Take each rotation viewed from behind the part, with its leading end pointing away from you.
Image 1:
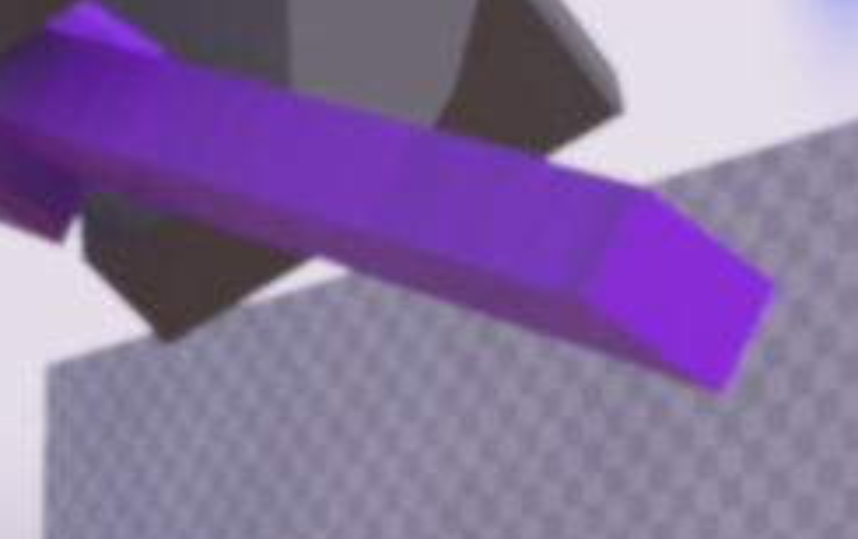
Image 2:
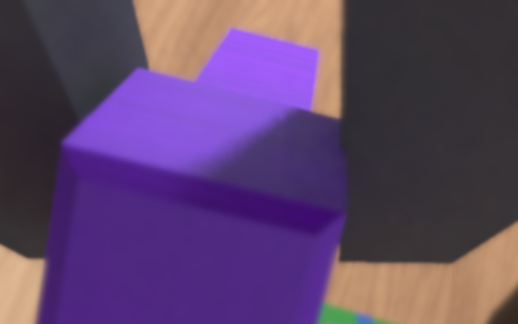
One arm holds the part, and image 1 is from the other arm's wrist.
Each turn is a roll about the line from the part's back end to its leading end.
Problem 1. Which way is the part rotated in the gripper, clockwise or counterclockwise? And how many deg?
13 degrees clockwise
